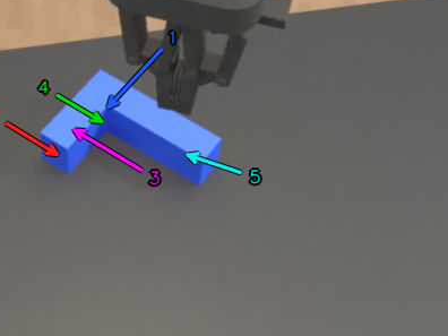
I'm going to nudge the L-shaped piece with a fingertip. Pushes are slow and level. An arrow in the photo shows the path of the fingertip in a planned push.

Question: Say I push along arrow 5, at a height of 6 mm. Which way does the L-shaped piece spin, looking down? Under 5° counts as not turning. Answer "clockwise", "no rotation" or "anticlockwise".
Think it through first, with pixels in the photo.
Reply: The push goes from (240, 172) to (188, 155).
In the photo, it goes mostly left.
The center of mass is at (126, 128). Projected to the push's height, it's at (125, 135).
The push's line passes through the center of mass.
Pushing left, through the center of mass, slides it with almost no turn.
Answer: no rotation
